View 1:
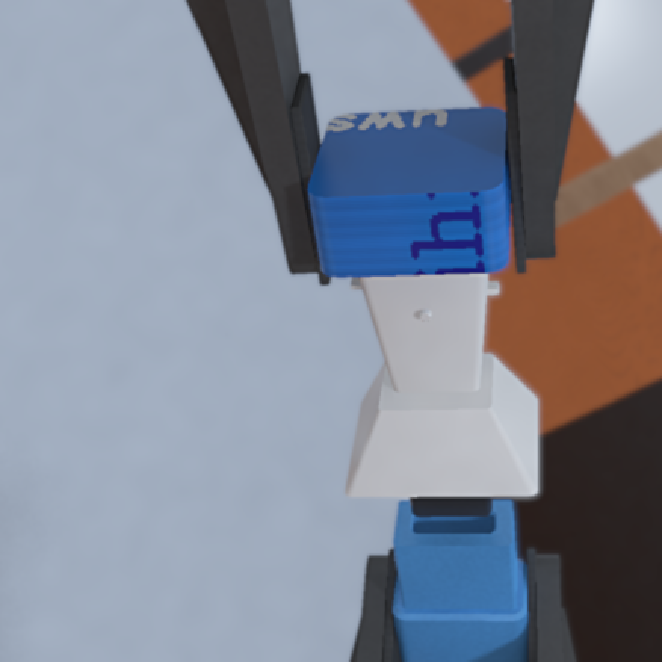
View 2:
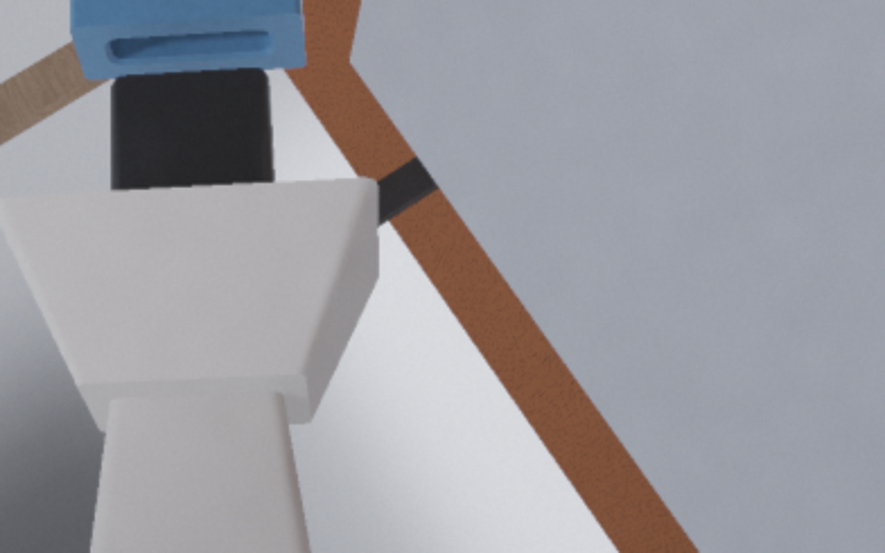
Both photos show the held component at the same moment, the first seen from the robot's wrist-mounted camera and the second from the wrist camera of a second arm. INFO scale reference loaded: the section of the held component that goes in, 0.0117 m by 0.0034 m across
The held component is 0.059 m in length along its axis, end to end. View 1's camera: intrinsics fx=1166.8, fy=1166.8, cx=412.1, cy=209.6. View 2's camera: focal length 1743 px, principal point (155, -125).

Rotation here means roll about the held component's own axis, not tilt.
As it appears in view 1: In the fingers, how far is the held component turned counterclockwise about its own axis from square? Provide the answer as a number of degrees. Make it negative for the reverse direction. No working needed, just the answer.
-3.2

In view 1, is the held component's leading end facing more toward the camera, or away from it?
away
